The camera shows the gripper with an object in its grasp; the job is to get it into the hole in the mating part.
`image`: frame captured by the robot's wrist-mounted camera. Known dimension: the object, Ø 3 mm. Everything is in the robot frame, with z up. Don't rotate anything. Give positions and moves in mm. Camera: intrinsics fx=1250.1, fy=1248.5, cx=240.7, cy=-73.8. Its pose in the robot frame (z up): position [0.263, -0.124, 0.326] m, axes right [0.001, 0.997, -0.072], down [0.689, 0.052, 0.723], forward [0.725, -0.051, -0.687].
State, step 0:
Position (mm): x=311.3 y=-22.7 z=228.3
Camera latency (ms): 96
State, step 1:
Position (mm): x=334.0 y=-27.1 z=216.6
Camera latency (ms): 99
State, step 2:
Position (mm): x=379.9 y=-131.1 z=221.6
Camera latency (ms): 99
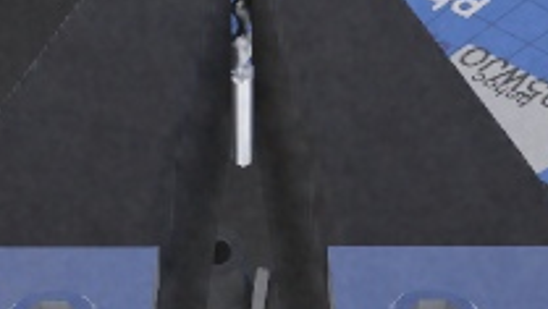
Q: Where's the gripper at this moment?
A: x=379.9 y=-131.1 z=221.6
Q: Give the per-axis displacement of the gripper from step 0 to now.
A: x=68.6 y=-108.4 z=-6.7
